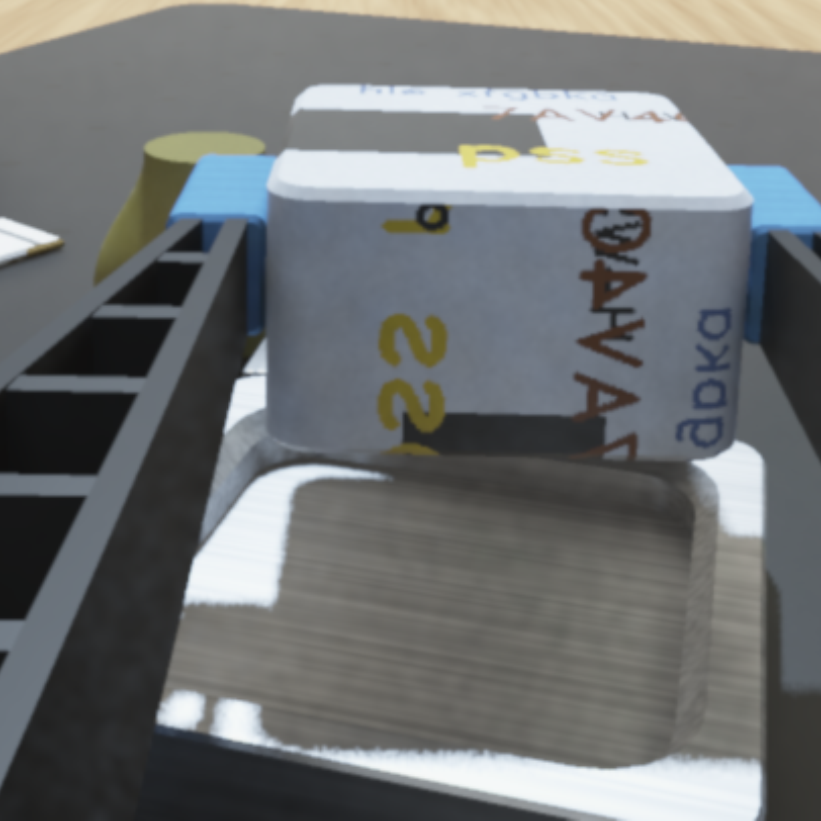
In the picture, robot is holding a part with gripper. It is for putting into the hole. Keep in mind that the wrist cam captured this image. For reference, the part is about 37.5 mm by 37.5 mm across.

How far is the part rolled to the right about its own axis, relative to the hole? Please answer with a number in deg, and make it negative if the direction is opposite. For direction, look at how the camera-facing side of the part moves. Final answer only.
15
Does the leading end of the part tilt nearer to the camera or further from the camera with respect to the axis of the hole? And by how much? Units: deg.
0°
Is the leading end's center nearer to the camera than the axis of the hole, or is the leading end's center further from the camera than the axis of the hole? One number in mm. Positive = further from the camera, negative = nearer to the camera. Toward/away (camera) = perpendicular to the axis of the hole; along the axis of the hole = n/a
13
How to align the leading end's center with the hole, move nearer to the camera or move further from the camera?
nearer
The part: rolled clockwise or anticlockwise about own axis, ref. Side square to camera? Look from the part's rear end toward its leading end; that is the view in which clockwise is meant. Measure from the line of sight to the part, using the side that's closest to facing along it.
anticlockwise
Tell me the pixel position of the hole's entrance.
[427, 542]
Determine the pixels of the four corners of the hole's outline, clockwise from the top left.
[272, 401], [700, 461], [670, 765], [70, 648]
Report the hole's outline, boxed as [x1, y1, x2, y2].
[70, 401, 700, 765]
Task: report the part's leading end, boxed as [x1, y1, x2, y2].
[271, 287, 732, 462]
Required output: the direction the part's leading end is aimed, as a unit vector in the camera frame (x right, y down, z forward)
[-0.03, 0.98, 0.18]
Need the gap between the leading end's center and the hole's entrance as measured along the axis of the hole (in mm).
11
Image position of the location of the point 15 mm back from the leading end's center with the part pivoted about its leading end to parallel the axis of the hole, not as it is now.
[494, 203]
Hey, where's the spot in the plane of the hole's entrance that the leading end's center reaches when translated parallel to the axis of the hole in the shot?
[483, 472]
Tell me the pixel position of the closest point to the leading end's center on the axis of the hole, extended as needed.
[431, 422]
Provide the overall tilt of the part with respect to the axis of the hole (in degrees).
0
